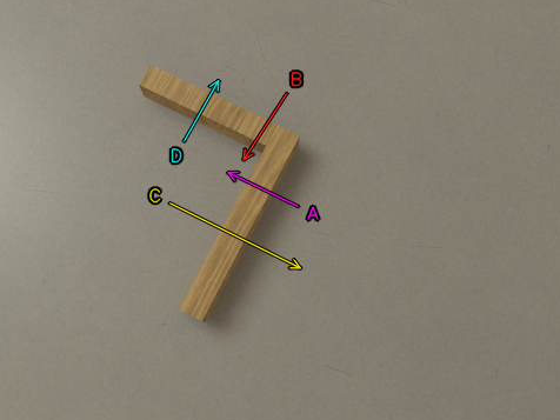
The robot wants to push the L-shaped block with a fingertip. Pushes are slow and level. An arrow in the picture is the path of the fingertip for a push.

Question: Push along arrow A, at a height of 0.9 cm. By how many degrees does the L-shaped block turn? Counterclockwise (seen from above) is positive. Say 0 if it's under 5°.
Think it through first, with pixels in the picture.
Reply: The push goes from [298, 206] to [228, 172].
In the picture, it goes mostly left.
The center of mass is at [228, 175].
The push's line passes through the center of mass.
Pushing left, through the center of mass, slides it with almost no turn.
Answer: 0
